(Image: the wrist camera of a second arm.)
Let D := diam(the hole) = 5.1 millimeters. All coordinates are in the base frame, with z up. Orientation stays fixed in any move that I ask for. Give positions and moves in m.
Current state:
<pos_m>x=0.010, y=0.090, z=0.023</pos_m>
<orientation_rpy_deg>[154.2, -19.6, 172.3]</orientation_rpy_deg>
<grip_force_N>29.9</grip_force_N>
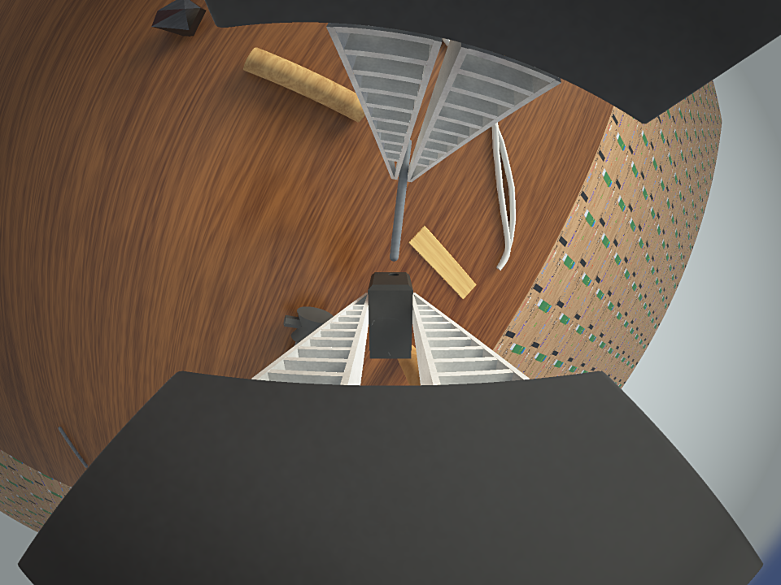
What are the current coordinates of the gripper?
x=0.010, y=0.090, z=0.023
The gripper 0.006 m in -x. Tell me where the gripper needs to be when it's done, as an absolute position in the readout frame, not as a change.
x=0.004, y=0.090, z=0.023
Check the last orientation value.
[154.2, -19.6, 172.3]
